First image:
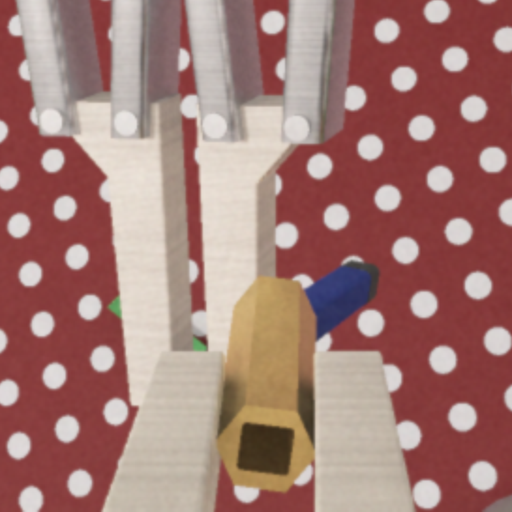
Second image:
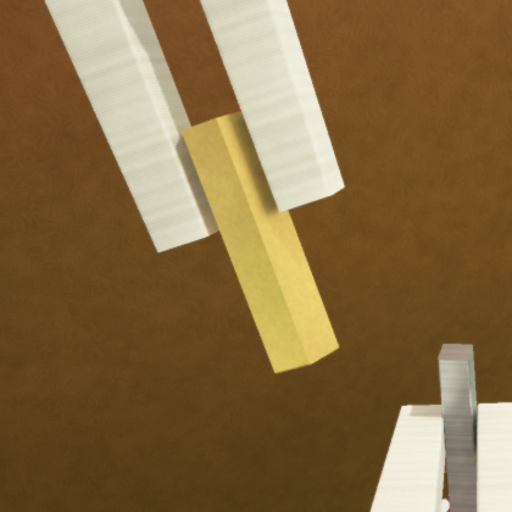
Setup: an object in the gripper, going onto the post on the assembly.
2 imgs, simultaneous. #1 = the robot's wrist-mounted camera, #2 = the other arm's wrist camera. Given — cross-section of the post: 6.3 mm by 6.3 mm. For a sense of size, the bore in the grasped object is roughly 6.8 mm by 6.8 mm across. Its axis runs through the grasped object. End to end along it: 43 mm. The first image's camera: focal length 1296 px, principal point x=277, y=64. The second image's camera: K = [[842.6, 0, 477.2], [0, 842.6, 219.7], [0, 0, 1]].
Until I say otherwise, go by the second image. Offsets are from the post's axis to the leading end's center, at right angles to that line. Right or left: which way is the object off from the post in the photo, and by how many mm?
Left, 27.8 mm
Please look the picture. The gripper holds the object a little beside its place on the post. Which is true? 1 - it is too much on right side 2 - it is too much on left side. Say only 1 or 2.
2
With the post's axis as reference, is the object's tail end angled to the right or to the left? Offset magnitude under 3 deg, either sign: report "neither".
Left
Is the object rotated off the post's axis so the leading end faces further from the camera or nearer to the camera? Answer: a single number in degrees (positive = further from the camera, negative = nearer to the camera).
-15
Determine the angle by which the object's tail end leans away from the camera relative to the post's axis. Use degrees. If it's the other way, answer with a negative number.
+15
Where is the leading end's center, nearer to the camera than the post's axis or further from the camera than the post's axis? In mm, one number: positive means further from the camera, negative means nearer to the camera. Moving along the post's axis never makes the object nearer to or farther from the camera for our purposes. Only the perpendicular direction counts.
-19.0
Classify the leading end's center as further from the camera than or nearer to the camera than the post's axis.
Nearer
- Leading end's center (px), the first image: x=274, y=310
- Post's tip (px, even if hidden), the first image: x=163, y=416
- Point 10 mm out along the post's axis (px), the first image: x=140, y=432
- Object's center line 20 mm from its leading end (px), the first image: x=270, y=367
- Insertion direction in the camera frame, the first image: [0.30, -0.01, 0.95]
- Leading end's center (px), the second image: x=305, y=357
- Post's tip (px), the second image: x=455, y=351
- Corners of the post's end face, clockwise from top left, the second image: x=443, y=343, x=473, y=344, x=468, y=360, x=437, y=359
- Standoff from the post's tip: 14.0 mm
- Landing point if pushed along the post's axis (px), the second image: x=315, y=424
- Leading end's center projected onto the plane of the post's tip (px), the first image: x=299, y=295
